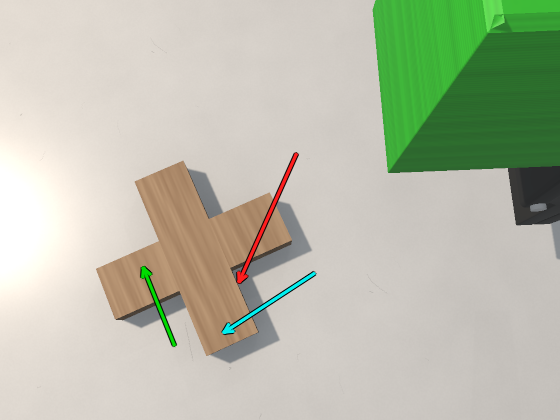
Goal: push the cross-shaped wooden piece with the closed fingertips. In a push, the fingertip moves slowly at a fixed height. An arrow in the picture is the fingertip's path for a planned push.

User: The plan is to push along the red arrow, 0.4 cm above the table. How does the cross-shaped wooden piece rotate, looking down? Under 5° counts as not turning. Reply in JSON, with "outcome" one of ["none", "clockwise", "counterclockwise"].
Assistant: {"outcome": "clockwise"}
